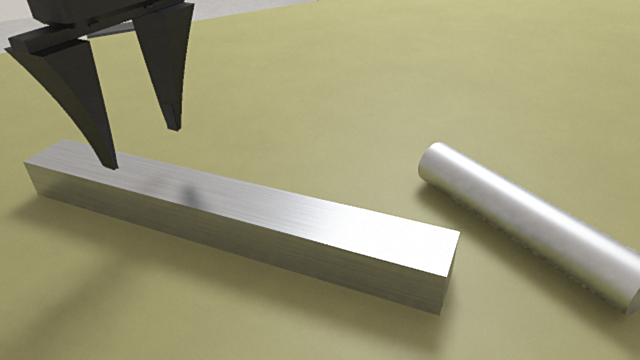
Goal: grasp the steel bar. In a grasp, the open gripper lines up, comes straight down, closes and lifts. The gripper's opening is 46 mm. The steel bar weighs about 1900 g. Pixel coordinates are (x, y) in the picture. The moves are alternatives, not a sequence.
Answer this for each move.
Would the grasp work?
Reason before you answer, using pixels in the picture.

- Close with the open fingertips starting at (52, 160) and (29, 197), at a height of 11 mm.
Way in: clear.
The fingers overlap it by 16 mm from their tips.
They meet a corner or a slope.
That's too steep for friction to hold.
Answer: No

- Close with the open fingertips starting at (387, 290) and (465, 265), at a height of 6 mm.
Way in: a finger hits the steel bar at (389, 260).
Answer: No
